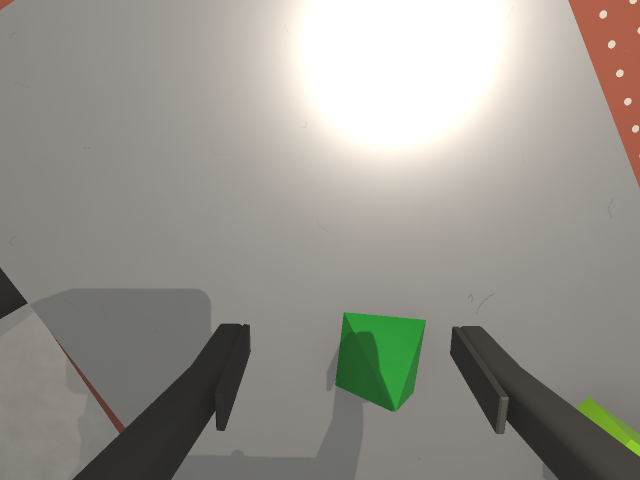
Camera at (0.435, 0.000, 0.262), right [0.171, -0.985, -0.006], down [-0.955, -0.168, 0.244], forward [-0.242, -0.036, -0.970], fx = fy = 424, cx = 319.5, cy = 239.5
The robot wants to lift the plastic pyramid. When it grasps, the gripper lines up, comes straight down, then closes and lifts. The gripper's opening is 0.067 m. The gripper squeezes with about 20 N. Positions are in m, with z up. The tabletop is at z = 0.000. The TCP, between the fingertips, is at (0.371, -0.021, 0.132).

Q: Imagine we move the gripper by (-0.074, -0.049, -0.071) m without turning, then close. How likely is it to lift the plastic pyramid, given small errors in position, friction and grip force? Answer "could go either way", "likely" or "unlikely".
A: could go either way
